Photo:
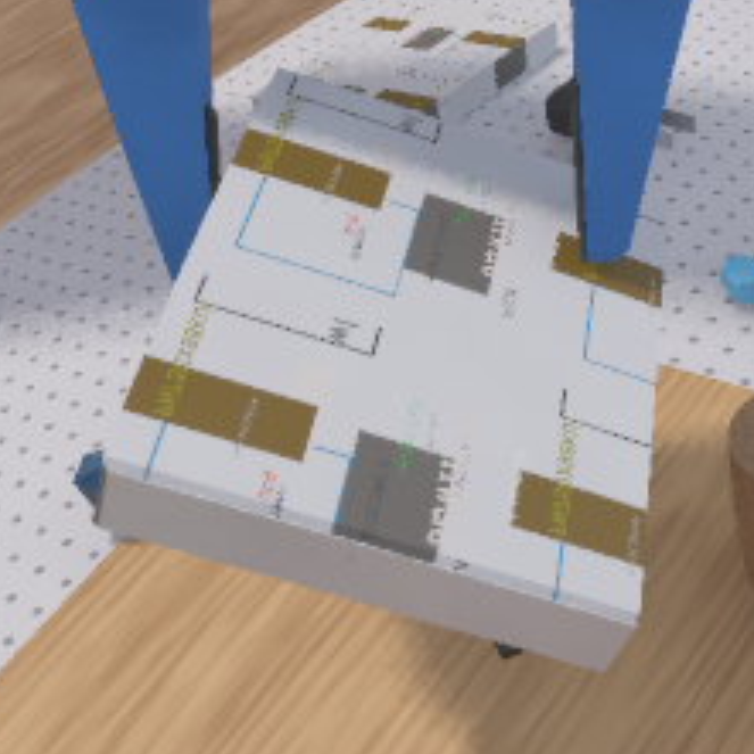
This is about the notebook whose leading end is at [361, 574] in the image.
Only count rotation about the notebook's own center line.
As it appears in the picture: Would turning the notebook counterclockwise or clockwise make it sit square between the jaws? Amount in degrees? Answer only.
counterclockwise, 22°
